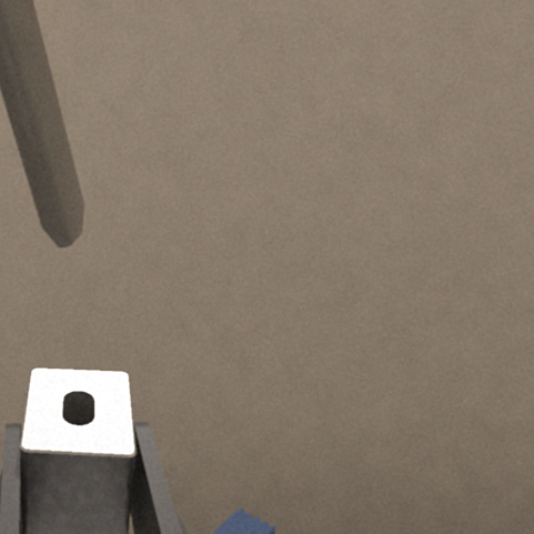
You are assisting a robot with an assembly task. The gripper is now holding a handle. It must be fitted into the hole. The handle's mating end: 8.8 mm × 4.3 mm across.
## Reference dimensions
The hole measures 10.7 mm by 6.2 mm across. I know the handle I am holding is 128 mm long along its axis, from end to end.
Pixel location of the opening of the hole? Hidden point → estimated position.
(78, 407)
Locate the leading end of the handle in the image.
(69, 238)
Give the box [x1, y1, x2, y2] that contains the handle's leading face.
[57, 229, 82, 247]
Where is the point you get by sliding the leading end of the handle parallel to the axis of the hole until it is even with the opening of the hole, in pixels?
(65, 439)
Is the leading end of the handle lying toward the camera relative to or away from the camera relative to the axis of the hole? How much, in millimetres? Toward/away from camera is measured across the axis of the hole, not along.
toward, 8.9 mm
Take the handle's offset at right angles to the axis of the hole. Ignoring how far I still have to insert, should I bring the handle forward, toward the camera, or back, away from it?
I should bring it back.
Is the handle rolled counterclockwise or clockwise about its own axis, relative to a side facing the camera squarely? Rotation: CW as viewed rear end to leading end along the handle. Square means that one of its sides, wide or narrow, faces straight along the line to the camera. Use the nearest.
clockwise
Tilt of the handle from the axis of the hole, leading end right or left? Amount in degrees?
right, 15°
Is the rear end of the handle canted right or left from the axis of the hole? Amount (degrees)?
left, 15°
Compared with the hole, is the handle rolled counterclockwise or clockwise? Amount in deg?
clockwise, 27°
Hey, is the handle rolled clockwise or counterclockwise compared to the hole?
clockwise
